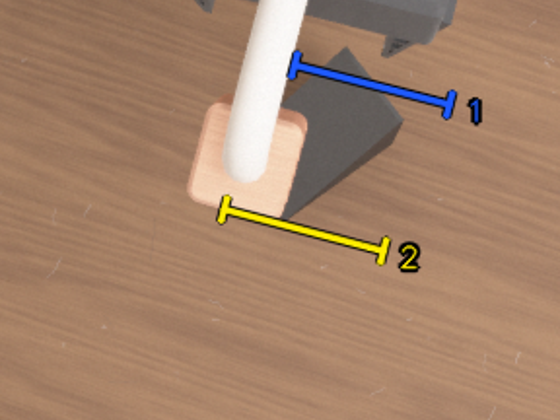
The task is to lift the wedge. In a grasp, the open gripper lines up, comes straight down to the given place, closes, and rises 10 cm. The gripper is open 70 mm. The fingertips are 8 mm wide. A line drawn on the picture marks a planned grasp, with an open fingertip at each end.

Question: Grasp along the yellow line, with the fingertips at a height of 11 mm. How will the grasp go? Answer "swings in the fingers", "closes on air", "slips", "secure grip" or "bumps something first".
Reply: closes on air
